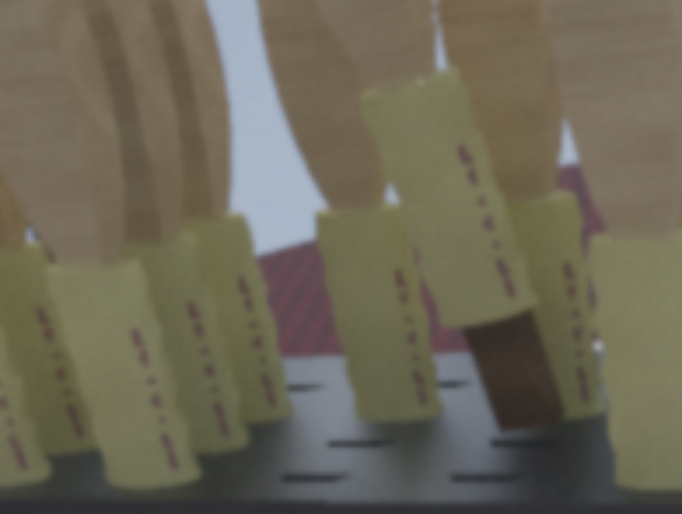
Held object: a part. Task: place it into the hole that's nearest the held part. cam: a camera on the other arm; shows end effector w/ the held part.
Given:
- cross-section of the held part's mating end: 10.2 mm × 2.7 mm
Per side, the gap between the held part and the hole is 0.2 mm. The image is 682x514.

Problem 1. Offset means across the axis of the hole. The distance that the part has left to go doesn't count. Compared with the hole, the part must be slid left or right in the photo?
Left
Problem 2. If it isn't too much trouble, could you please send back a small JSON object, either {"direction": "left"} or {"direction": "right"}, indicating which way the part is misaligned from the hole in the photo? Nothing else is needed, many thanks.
{"direction": "right"}
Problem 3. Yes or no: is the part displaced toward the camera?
No
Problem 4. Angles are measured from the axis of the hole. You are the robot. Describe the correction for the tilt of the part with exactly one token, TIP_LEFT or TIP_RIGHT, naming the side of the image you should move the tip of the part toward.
TIP_LEFT
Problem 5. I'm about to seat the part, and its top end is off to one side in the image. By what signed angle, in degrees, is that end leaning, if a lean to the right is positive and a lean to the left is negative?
-10°
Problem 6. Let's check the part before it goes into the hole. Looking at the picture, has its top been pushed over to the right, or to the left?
Left
